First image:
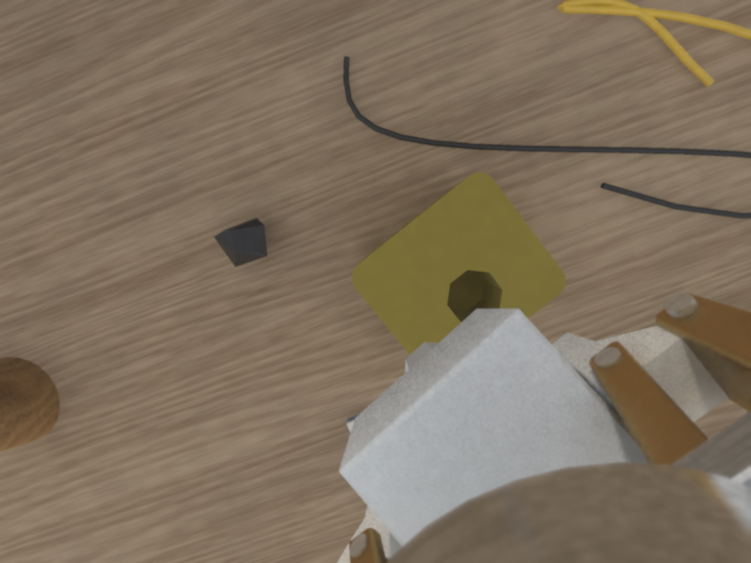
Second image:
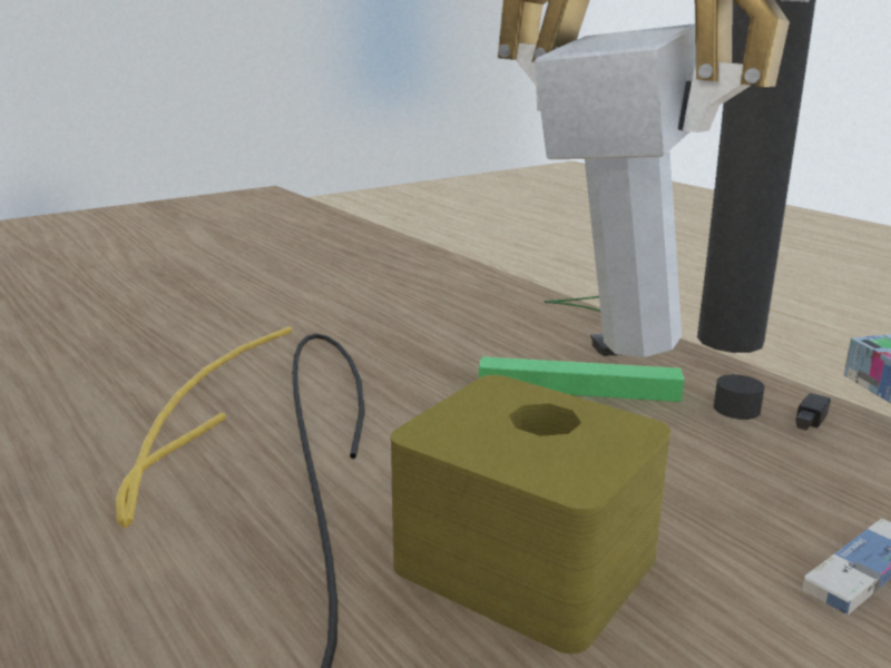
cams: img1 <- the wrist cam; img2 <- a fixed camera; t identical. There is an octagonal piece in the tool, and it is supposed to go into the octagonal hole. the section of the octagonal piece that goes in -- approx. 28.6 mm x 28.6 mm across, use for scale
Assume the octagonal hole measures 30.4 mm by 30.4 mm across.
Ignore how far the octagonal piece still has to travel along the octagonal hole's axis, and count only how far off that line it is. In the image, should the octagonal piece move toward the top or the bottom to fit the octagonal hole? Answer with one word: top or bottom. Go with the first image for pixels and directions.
top
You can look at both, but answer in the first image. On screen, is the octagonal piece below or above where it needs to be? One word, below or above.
below
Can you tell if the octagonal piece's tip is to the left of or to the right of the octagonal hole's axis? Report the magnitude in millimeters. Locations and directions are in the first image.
Left, 28 mm
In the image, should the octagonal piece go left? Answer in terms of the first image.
No
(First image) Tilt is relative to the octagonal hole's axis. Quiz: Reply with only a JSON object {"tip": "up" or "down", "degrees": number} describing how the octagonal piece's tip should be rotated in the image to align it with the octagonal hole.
{"tip": "up", "degrees": 11}
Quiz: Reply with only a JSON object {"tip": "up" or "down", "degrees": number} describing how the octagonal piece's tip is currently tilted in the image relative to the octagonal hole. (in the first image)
{"tip": "down", "degrees": 11}
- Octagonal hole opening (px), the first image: [474, 297]
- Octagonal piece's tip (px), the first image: [435, 373]
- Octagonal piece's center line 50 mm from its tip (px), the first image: [452, 397]
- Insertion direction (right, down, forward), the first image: [0.02, -0.12, 0.99]
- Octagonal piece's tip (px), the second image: [642, 339]
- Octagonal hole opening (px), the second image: [544, 419]
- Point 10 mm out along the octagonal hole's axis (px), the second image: [545, 399]
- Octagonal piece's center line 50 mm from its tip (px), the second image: [632, 223]
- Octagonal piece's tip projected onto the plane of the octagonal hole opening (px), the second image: [632, 440]
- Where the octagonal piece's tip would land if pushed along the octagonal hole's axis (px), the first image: [425, 345]
